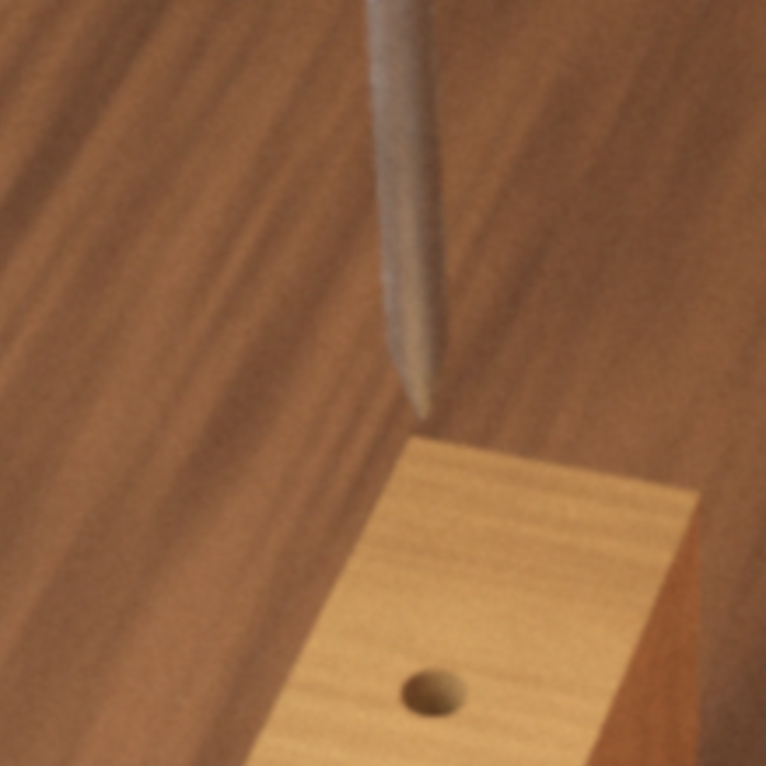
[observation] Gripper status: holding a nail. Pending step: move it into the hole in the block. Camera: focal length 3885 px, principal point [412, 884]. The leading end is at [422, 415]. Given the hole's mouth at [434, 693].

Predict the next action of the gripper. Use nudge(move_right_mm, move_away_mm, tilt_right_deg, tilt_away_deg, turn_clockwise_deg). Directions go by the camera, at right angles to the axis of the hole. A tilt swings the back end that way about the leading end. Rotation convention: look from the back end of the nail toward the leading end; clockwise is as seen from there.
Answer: nudge(-0.2, 0.0, 0, 0, 0)
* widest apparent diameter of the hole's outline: 69 px
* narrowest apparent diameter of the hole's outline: 49 px
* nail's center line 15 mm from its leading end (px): [410, 195]
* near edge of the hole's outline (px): [435, 717]
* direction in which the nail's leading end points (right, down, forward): [0.04, 0.67, 0.74]
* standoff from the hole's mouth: 21 mm
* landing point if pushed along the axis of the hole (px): [437, 693]
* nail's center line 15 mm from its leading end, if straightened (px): [410, 195]
